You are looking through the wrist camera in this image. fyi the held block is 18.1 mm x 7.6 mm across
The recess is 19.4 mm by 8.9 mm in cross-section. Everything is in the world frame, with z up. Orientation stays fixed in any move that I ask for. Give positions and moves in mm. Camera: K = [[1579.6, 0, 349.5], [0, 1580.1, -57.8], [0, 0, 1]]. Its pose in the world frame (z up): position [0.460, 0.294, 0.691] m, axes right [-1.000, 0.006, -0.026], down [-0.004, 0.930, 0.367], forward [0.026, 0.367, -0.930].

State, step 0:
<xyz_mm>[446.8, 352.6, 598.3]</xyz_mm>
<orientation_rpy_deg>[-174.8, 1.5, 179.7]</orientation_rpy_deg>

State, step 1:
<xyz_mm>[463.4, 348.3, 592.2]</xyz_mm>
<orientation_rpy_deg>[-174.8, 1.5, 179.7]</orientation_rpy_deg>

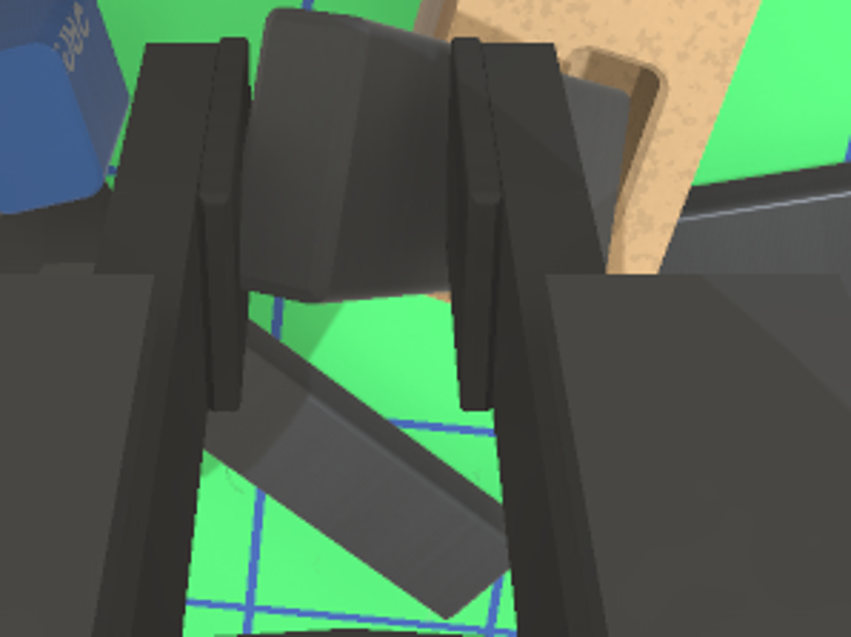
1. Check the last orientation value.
[-174.8, 1.5, 179.7]
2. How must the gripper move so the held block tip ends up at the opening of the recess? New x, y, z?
[462.1, 347.8, 587.0]
